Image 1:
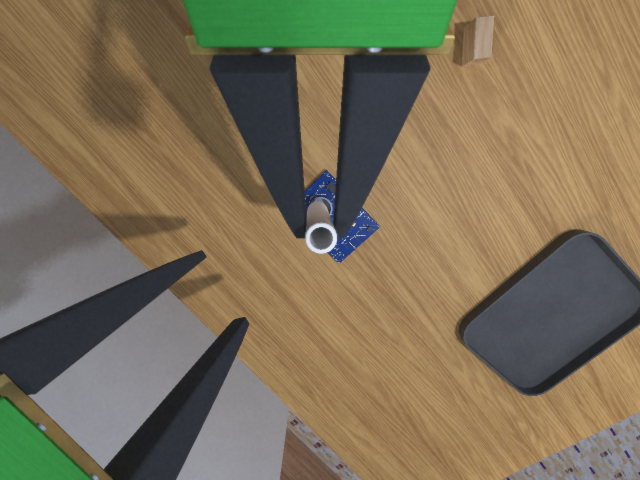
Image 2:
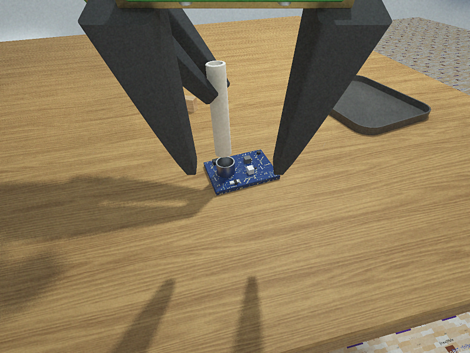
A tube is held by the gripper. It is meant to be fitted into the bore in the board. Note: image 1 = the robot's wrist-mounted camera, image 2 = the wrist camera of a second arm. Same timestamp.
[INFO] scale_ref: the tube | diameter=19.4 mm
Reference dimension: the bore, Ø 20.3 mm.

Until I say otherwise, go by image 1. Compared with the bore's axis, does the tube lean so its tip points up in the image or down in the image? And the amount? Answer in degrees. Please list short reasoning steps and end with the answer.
Tip at [317, 211]
50 mm back along its center line: [318, 222]
If it were straight, that would be at [316, 224]
The difference has a component of 2.1 px up in the image
At about 1.25 px/mm, that's 2.1 / 1.25 = 1.7 mm
Its rear end leans asin(1.7 / 50) = 2° that way, so its tip points down in the image
=> 2 degrees down
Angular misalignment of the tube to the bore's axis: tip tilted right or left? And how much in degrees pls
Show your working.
Tip at [317, 211]
50 mm back along its center line: [318, 222]
If it were straight, that would be at [316, 224]
The difference has a component of 2.5 px right
At about 1.29 px/mm, that's 2.5 / 1.29 = 1.9 mm
Its rear end leans asin(1.9 / 50) = 2° that way, so its tip points left
=> 2 degrees left
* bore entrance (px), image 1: [320, 208]
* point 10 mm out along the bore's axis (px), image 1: [320, 210]
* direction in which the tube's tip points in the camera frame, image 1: [-0.03, -0.25, 0.97]
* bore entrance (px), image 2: [225, 161]
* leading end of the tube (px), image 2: [223, 152]
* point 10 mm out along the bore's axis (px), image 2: [224, 155]
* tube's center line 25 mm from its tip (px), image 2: [221, 134]
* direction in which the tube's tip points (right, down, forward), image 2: [0.05, 0.79, 0.62]
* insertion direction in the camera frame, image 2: [0.03, 0.75, 0.66]
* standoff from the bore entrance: 15.4 mm
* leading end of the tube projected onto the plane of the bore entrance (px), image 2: [224, 163]
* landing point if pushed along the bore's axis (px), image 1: [317, 208]
